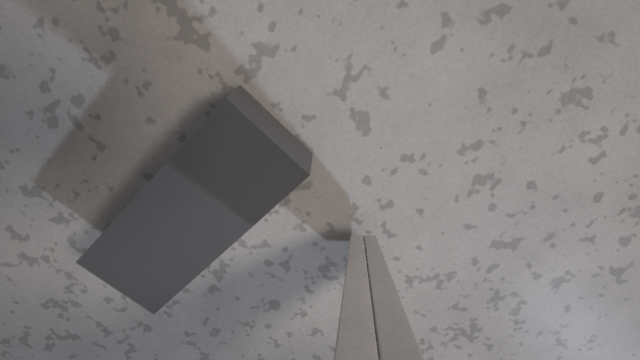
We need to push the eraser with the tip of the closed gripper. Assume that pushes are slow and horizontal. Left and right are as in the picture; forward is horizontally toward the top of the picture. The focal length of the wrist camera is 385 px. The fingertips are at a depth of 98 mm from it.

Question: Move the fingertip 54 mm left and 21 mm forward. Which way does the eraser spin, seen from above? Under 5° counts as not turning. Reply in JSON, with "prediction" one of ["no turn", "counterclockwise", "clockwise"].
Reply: {"prediction": "counterclockwise"}
